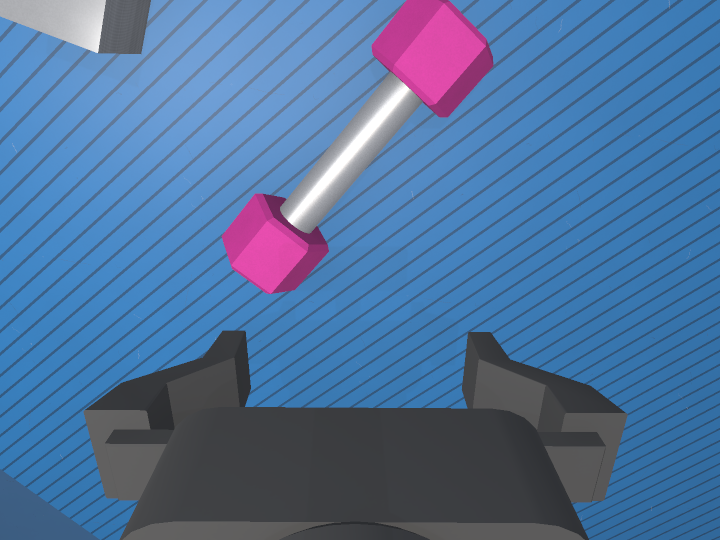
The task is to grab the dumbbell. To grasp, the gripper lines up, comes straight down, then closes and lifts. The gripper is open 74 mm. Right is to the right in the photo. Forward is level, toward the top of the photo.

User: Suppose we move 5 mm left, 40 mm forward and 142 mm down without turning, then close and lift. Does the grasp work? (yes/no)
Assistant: no

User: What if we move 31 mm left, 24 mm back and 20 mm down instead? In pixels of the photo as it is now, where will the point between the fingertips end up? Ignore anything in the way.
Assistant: (278, 384)

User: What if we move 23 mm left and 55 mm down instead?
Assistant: (305, 292)
